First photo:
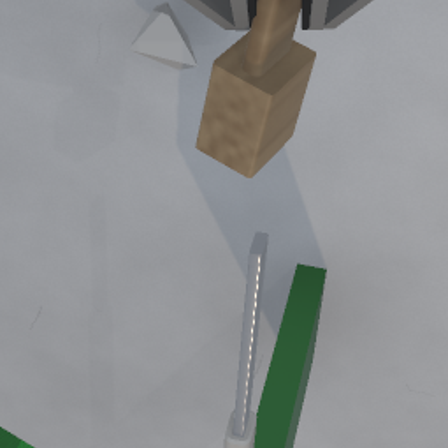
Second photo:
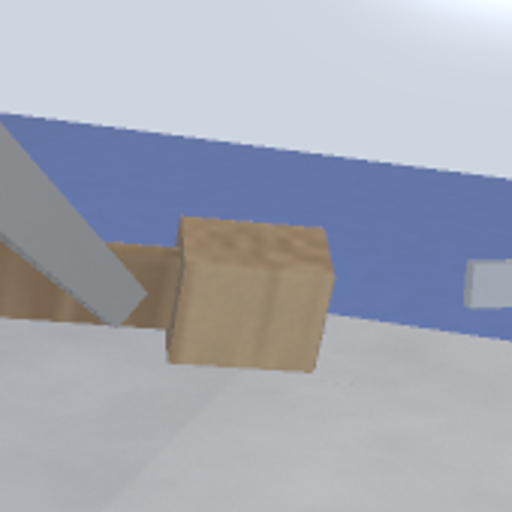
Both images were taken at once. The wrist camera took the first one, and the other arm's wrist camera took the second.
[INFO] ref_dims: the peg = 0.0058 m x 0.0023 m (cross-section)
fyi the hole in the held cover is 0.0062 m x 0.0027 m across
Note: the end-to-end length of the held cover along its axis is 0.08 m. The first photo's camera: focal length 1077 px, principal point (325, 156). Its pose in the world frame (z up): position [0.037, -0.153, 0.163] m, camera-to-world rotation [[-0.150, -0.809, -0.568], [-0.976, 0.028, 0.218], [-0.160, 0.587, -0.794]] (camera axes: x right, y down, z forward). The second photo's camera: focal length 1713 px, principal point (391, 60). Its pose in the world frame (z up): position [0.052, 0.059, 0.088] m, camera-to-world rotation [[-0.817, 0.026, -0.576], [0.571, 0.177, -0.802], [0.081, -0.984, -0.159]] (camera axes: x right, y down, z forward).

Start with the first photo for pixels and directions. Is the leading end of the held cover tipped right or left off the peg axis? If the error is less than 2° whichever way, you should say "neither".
Left
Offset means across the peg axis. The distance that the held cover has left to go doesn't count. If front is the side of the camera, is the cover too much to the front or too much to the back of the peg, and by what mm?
Too much to the back, 0.8 mm.
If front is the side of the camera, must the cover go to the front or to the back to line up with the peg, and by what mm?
To the front, 0.8 mm.
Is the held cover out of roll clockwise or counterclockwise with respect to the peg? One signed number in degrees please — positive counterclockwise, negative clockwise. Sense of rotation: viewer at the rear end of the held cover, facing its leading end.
-18.3
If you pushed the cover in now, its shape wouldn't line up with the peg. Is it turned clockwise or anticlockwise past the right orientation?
It's turned clockwise past it.
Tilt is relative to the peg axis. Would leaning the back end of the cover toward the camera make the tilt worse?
Yes
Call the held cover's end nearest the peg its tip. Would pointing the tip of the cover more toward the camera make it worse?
No
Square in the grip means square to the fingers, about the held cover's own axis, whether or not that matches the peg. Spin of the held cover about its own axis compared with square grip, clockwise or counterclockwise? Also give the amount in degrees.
Clockwise, 30.7°
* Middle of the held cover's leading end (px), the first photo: (244, 141)
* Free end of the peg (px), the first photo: (259, 243)
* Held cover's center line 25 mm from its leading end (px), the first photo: (276, 16)
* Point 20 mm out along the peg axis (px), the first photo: (268, 150)
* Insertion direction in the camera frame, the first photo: [-0.11, 0.79, 0.60]
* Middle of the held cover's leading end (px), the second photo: (319, 300)
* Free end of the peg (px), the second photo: (468, 284)
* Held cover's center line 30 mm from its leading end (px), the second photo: (63, 280)
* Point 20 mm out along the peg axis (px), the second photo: (315, 288)
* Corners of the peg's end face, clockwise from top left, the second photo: (467, 259), (474, 265), (470, 309), (463, 304)
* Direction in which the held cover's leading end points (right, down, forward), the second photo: [0.97, 0.11, 0.23]
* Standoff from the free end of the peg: 20.7 mm
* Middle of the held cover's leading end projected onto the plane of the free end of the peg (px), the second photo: (480, 295)
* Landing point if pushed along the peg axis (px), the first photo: (237, 238)
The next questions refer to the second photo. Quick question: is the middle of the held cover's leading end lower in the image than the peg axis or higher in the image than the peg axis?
Lower
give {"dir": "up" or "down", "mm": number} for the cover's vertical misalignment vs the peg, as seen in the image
{"dir": "down", "mm": 1.4}
